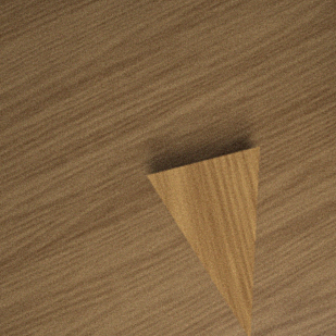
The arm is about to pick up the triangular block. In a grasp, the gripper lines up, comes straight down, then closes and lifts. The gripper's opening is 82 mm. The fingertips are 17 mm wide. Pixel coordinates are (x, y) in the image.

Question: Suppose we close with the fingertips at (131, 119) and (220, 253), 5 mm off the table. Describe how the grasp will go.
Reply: A finger hits the triangular block on the way in.
